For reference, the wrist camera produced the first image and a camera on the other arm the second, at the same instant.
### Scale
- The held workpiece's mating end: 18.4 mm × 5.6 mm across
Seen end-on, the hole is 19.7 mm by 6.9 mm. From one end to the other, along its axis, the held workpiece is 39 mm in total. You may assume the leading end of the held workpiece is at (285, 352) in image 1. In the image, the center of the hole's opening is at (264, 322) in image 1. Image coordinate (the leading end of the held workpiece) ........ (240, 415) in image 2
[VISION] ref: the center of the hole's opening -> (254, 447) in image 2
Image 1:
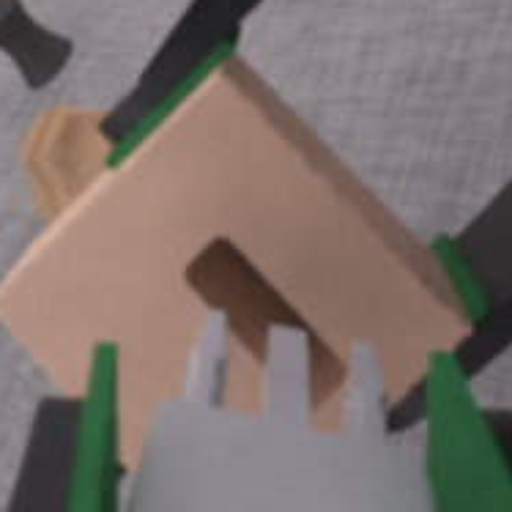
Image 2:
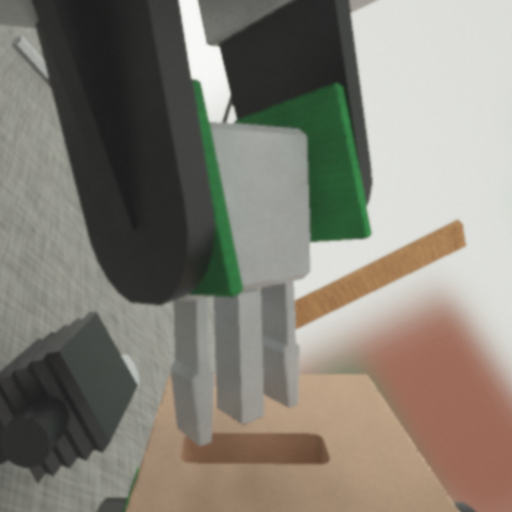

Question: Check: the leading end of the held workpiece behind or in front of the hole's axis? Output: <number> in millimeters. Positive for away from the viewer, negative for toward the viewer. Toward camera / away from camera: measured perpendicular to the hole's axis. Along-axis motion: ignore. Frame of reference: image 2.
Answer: -1
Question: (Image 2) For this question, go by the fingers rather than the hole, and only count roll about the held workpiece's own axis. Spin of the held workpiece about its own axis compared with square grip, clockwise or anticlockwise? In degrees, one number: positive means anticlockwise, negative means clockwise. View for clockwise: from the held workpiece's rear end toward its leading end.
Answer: -7.2
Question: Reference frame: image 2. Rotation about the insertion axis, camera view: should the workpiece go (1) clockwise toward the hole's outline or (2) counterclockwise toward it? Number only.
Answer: 1
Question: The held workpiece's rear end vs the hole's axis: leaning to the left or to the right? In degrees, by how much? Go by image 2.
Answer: left, 1.3°
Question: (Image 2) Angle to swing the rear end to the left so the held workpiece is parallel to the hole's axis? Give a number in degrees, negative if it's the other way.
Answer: -1.3
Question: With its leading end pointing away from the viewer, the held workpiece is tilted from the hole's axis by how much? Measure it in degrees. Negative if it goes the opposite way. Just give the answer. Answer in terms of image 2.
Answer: -2.5
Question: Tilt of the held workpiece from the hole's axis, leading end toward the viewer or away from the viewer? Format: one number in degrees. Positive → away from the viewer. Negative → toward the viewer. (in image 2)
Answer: -2.5
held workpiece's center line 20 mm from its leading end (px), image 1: (283, 492)
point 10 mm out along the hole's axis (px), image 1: (262, 370)
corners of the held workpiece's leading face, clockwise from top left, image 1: (208, 308), (371, 343), (365, 398), (202, 361)
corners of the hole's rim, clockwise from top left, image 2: (185, 432), (321, 433), (332, 464), (179, 463)
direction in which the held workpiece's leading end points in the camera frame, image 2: [0.03, 1.00, -0.01]
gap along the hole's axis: 5 mm
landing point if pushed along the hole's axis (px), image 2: (240, 452)
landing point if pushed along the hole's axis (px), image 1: (285, 328)
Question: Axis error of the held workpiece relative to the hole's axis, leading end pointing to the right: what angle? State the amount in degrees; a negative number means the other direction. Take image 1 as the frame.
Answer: 0.9
